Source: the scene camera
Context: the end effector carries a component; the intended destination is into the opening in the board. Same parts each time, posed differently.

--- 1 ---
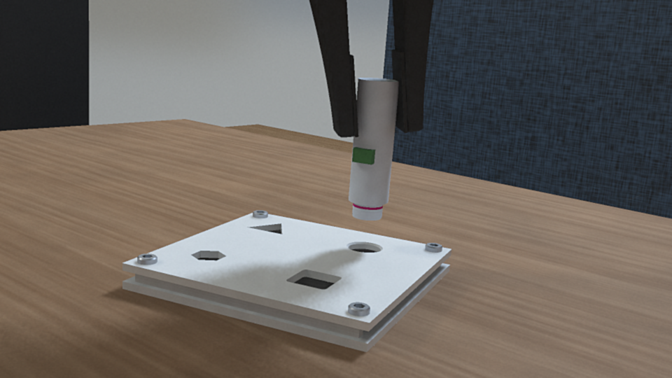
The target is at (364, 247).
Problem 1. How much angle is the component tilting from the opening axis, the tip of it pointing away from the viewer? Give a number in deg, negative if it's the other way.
0

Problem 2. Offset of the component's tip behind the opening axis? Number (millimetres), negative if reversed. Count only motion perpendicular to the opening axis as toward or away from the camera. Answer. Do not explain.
0.2
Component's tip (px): (366, 216)

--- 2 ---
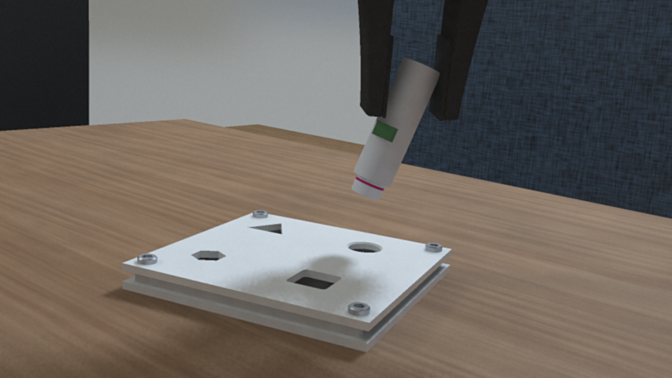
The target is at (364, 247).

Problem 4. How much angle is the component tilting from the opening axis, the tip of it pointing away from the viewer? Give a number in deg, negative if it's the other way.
-6

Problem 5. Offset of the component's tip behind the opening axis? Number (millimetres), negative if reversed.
-2.3
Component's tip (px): (364, 194)

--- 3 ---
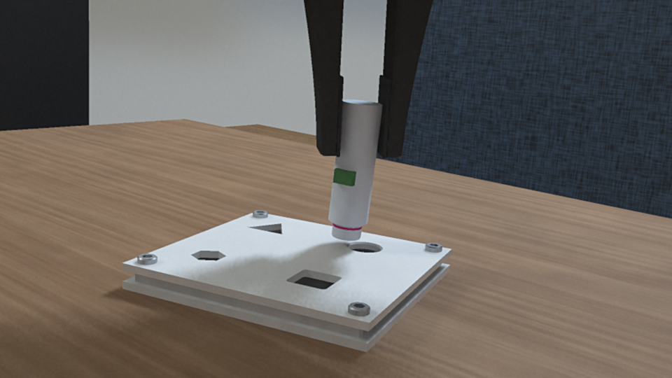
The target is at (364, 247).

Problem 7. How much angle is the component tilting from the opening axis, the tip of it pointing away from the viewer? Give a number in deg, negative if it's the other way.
0

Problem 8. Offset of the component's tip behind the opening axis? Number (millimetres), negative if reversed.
1.5
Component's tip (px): (346, 236)

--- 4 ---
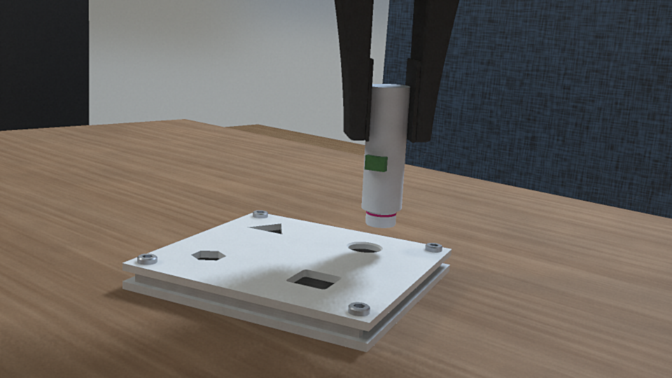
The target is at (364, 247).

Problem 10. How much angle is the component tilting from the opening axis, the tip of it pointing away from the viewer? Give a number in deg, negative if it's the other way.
0

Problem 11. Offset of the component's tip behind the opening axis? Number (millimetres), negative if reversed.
-2.3
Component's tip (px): (380, 224)

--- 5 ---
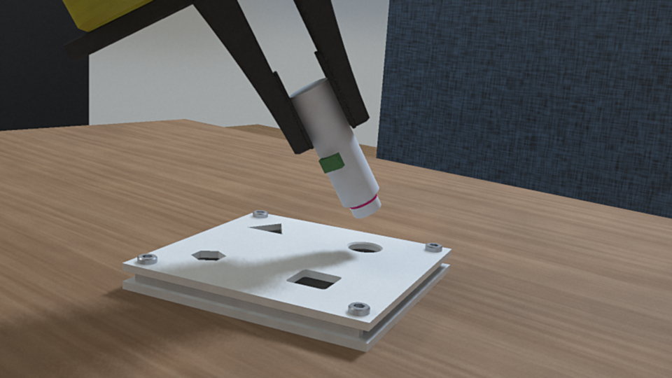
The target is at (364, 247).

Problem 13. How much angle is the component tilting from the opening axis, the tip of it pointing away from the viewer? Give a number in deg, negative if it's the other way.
6

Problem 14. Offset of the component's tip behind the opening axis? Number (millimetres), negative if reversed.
-0.5
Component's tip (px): (367, 211)

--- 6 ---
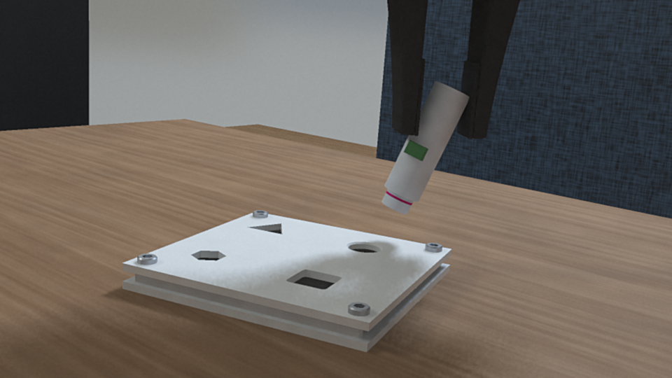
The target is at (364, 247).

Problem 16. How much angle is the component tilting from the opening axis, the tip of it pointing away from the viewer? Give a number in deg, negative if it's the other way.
-6

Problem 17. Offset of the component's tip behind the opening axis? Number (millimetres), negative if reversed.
14.1
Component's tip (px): (394, 208)

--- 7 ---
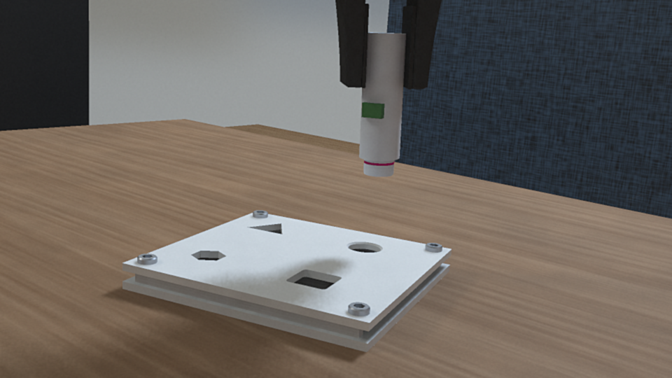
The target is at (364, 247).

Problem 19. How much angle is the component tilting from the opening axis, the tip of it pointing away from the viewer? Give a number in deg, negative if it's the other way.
0

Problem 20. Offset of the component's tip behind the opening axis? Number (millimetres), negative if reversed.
0.9
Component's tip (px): (378, 173)
